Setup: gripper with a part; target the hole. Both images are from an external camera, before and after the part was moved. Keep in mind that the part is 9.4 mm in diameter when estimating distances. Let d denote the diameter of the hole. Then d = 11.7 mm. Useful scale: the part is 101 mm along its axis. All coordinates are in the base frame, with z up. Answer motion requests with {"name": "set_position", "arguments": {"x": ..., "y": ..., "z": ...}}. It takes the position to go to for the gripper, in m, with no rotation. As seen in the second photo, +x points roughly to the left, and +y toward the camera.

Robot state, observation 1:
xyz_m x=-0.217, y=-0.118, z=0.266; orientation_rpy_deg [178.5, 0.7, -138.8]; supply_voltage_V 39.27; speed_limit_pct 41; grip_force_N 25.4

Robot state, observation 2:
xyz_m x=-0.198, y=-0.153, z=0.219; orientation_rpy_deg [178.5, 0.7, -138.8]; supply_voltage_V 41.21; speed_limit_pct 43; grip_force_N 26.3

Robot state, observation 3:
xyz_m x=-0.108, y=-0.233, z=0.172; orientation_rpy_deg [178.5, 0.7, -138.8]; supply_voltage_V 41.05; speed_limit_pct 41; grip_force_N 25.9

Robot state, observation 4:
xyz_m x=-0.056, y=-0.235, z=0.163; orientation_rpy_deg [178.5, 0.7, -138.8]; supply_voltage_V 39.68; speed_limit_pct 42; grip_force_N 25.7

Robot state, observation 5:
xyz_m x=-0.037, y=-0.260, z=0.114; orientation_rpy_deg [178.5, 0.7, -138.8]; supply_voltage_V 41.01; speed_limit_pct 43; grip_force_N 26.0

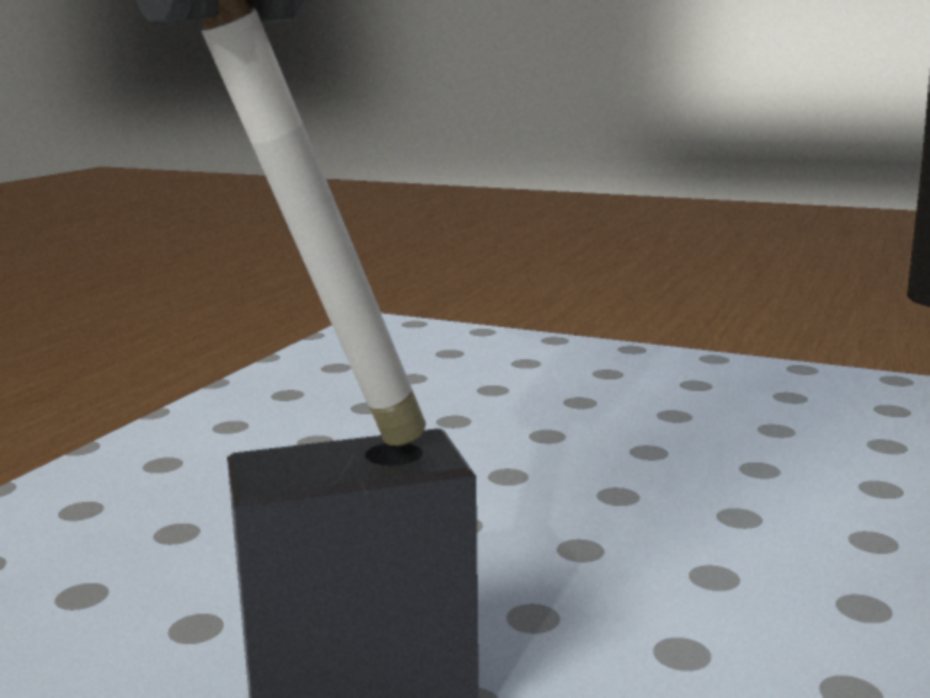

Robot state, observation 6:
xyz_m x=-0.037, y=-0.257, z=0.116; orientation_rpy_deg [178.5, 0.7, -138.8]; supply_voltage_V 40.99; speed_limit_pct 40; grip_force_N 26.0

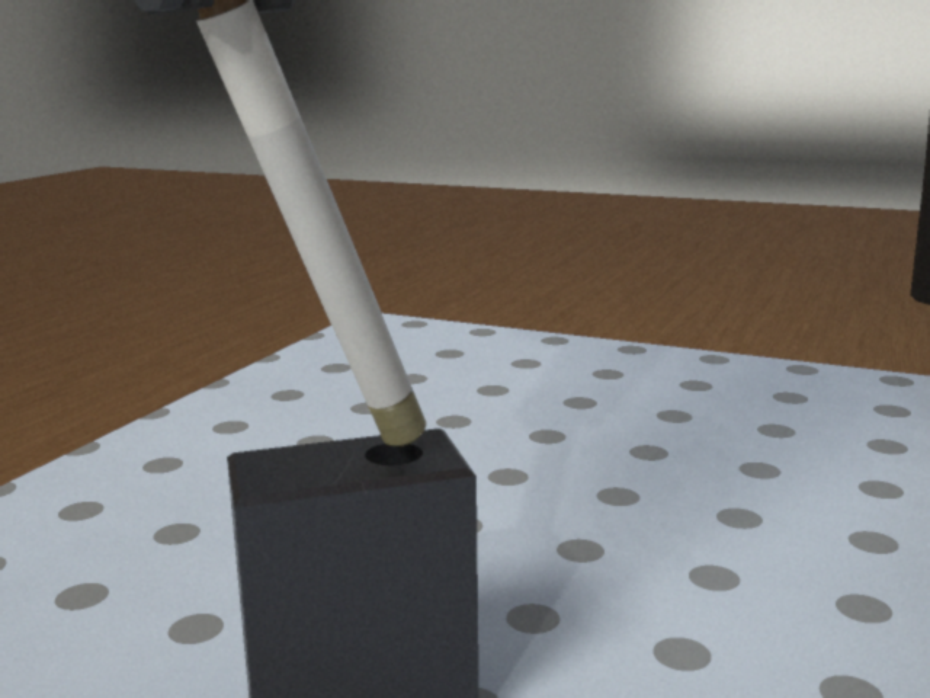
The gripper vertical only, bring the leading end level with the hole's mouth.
{"name": "set_position", "arguments": {"x": -0.037, "y": -0.257, "z": 0.112}}
